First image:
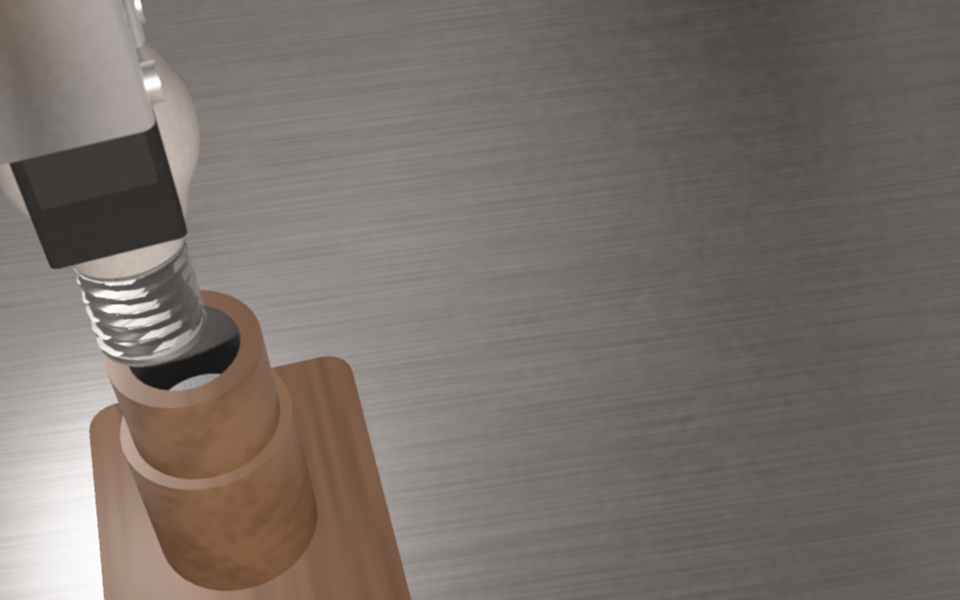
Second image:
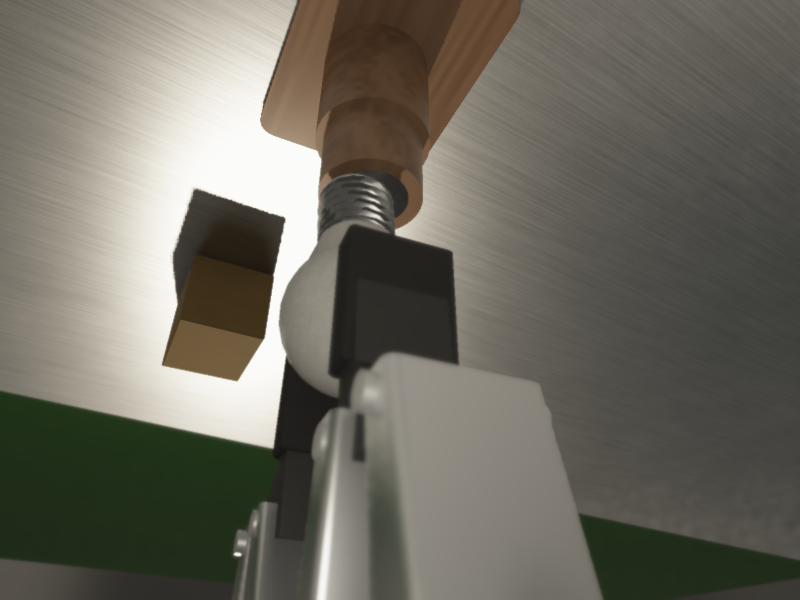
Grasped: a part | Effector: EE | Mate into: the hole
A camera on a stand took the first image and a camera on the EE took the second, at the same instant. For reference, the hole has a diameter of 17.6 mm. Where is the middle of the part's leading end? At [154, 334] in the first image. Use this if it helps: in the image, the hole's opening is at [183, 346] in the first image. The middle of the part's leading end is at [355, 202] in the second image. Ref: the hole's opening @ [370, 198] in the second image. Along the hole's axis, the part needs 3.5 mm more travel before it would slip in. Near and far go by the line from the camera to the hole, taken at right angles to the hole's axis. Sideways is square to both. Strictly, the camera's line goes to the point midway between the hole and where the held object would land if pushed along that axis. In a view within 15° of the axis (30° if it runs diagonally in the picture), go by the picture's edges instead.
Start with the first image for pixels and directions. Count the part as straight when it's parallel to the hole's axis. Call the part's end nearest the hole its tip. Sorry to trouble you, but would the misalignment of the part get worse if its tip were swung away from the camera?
No
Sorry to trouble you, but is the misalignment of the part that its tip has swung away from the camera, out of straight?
No
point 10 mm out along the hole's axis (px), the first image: [170, 302]
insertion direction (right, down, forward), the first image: [0.06, 0.68, 0.73]
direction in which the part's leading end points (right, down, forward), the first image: [0.10, 0.79, 0.60]
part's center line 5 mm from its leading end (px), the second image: [355, 216]
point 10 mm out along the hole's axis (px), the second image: [368, 231]
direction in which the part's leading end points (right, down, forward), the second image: [-0.07, -0.72, 0.69]
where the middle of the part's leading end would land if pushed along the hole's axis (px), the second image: [356, 191]
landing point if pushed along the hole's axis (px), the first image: [159, 349]
